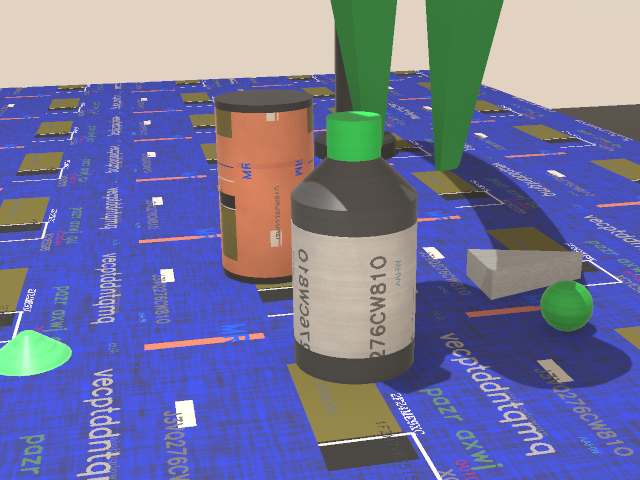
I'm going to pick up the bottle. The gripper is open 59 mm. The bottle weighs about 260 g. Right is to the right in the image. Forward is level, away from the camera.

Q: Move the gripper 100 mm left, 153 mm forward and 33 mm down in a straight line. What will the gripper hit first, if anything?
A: The can
